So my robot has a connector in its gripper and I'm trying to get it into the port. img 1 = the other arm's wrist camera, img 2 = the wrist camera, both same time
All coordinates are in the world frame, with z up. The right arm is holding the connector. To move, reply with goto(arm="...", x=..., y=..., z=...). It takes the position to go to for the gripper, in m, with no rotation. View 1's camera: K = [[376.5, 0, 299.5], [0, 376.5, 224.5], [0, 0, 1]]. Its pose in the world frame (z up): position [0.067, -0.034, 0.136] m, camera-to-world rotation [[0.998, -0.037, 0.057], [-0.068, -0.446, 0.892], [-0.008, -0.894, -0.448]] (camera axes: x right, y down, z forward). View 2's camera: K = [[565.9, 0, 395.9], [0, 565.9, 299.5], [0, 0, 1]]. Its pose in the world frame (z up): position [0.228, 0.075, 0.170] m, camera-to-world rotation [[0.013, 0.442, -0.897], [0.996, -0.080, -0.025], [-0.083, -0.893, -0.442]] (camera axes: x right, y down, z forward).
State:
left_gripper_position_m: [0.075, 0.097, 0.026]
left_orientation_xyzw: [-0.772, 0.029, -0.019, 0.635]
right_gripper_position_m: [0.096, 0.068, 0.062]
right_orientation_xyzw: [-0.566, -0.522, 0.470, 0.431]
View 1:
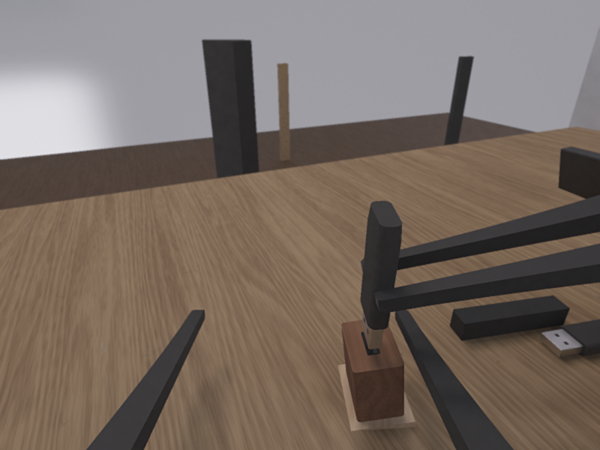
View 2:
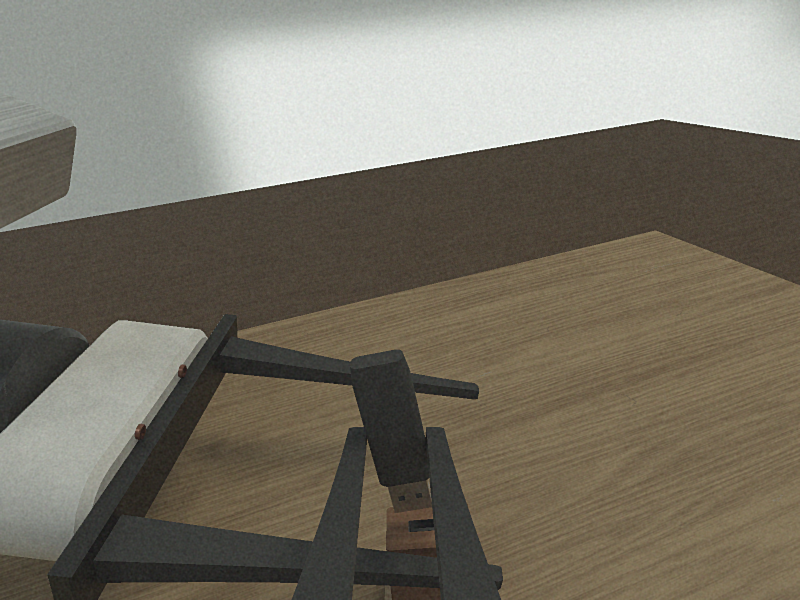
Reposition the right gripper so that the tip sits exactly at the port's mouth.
goto(arm="right", x=0.097, y=0.072, z=0.055)
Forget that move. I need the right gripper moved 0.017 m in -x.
goto(arm="right", x=0.079, y=0.068, z=0.062)
